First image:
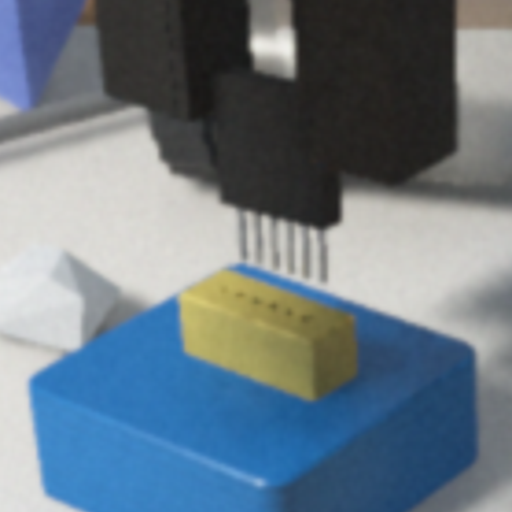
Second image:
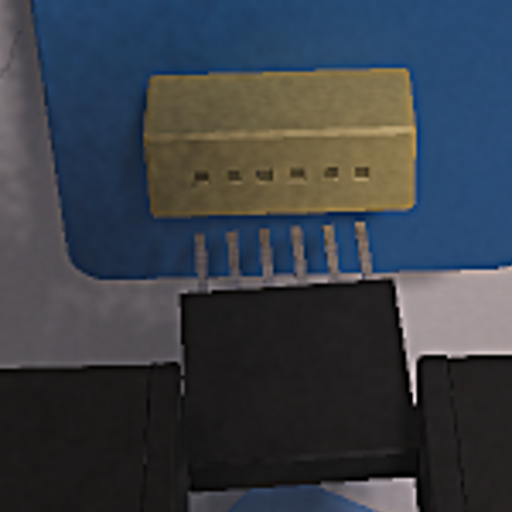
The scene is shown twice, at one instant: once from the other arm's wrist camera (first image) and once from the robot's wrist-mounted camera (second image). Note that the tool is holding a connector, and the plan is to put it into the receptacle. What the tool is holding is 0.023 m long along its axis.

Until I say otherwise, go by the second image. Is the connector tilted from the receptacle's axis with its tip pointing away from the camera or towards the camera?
towards

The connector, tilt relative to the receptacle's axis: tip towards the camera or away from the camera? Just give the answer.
towards

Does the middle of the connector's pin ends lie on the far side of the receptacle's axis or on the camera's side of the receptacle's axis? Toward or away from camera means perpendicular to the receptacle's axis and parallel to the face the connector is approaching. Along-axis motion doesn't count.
far side

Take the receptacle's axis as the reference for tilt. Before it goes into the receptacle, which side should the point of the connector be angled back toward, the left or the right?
It should be angled back toward the right.
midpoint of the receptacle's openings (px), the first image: (266, 303)
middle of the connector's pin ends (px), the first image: (283, 271)
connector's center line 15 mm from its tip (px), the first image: (277, 149)
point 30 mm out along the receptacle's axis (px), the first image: (248, 64)
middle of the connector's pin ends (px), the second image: (280, 231)
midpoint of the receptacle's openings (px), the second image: (281, 176)
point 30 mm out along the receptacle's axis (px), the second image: (286, 464)
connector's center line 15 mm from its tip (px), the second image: (295, 380)
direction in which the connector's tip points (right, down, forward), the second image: [-0.06, -0.74, 0.68]
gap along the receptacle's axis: 3.0 mm
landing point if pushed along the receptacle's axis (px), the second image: (279, 207)
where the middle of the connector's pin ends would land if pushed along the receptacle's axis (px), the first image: (284, 293)
